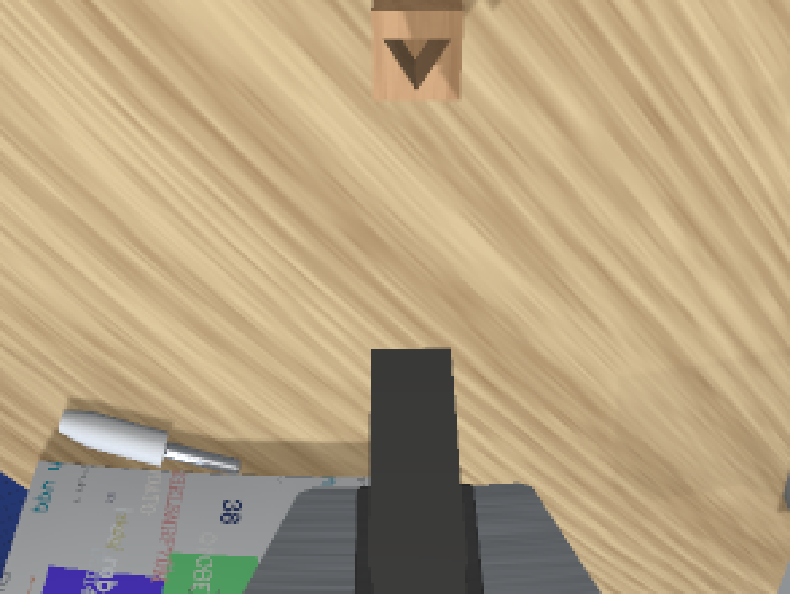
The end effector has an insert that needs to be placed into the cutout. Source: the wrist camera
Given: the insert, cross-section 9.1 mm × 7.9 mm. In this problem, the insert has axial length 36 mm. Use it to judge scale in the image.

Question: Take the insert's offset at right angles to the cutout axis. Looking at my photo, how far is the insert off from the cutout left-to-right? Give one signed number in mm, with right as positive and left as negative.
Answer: -2.1 mm

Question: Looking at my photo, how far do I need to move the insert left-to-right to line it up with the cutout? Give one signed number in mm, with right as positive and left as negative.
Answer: +2.1 mm

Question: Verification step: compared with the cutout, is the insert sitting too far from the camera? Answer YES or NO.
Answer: YES

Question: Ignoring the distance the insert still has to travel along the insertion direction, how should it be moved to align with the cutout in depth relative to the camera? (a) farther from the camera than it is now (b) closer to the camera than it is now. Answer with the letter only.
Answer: b
